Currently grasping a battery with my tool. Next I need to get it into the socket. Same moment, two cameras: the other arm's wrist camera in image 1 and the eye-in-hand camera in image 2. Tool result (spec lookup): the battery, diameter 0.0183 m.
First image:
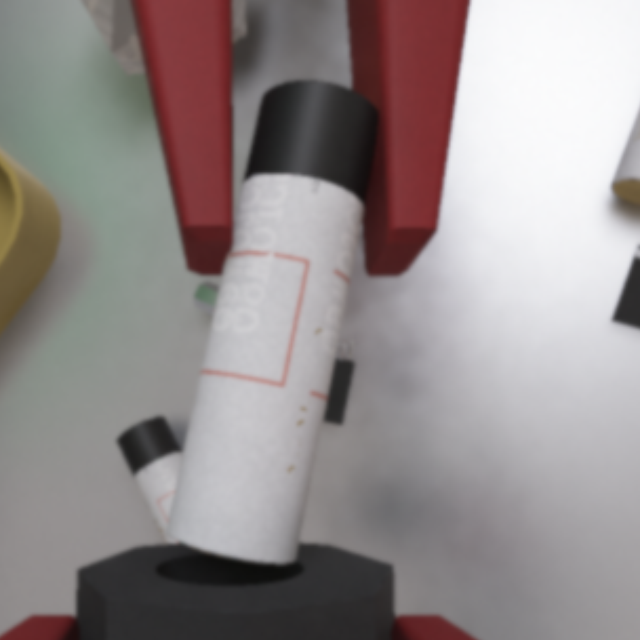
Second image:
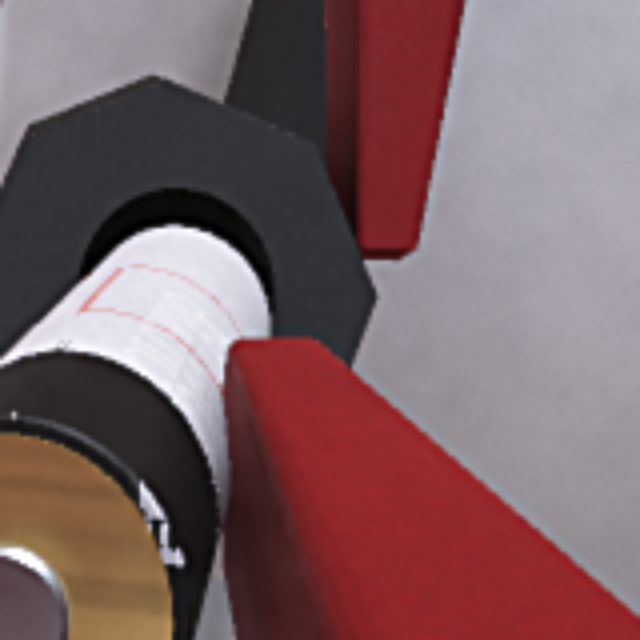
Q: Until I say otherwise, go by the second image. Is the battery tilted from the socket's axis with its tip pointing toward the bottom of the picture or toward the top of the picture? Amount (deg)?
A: 1° up

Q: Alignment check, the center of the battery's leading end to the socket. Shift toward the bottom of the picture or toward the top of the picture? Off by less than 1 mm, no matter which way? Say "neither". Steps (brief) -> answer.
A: Tip at (177, 320), socket at (176, 289)
Gap along the axis ≈ 2.2 mm
Pushed straight in, it lands at (175, 316)
Its miss has a component of 26.8 px toward the bottom of the picture
Scale that way ≈ 10.3 px/mm
Offset = 26.8 / 10.3 = 2.6 mm
Answer: up

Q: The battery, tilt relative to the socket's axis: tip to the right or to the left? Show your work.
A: Tip at (177, 320)
50 mm back along its center line: (72, 500)
If it were straight, that would be at (246, 492)
The difference has a component of 172.7 px to the left
At about 16.25 px/mm, that's 172.7 / 16.25 = 10.6 mm
Its back end leans asin(10.6 / 50) = 12° that way, so its tip points to the right
Answer: right
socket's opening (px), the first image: (230, 567)
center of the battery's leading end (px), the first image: (230, 546)
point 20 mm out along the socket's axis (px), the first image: (229, 417)
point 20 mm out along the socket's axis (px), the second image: (196, 332)
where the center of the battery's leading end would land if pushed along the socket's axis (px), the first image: (230, 563)
